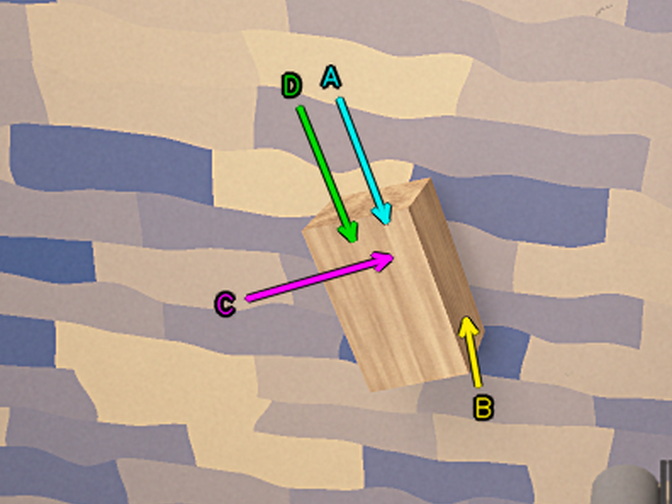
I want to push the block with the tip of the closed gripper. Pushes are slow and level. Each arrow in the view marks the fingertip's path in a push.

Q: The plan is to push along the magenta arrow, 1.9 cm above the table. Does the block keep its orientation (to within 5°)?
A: No
